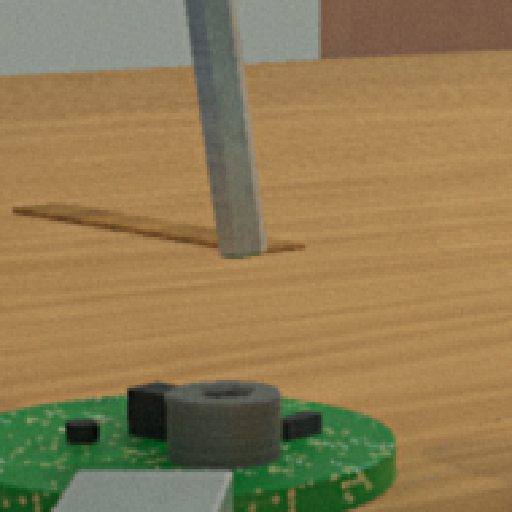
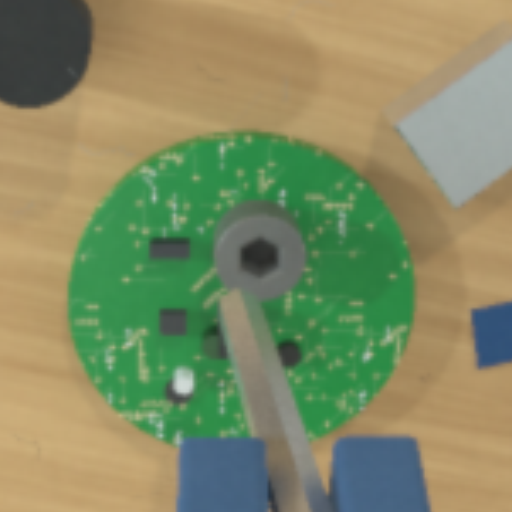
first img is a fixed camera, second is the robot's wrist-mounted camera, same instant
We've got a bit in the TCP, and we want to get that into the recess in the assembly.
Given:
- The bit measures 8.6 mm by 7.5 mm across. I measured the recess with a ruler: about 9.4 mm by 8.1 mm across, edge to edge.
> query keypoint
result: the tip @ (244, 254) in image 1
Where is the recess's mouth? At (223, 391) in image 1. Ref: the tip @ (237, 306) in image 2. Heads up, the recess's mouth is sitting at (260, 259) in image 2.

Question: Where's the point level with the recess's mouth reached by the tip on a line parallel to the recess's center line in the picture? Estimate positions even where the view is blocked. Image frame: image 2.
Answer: (232, 262)
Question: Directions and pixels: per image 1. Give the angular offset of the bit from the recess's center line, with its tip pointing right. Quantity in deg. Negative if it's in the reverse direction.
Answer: 6.5
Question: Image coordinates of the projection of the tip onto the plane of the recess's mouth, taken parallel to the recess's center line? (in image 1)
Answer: (246, 385)
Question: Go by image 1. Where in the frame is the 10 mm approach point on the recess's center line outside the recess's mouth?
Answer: (222, 333)
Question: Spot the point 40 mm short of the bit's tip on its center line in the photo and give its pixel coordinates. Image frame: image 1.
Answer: (212, 18)
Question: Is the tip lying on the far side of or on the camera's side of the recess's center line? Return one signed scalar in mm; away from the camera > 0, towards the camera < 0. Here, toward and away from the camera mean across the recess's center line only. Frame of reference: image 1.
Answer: 4.7
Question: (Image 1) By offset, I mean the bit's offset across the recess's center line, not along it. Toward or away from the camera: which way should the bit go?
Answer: Toward the camera
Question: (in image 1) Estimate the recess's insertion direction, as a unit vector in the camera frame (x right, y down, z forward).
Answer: [-0.01, 0.97, 0.23]
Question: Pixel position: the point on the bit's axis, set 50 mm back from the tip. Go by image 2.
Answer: (285, 459)
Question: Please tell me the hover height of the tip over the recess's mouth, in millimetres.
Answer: 22.8 mm
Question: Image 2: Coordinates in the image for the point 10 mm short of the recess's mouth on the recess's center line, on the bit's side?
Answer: (264, 277)
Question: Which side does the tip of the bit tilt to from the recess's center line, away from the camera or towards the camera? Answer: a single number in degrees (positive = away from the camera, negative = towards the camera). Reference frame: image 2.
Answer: -4.7
